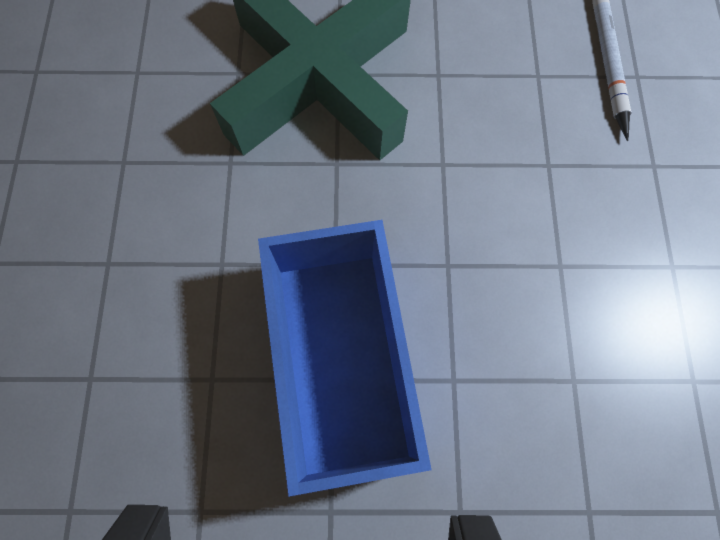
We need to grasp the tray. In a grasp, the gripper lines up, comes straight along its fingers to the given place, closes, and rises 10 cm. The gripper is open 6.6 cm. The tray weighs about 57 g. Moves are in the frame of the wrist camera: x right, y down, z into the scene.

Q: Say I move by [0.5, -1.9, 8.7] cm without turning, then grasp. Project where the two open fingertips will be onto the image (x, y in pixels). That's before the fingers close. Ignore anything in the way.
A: [262, 376] and [424, 381]

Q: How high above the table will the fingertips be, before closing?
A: 3.6 cm

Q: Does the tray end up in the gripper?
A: Yes.

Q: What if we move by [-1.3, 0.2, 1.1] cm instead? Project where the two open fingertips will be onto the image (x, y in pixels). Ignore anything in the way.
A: [134, 519] and [389, 527]
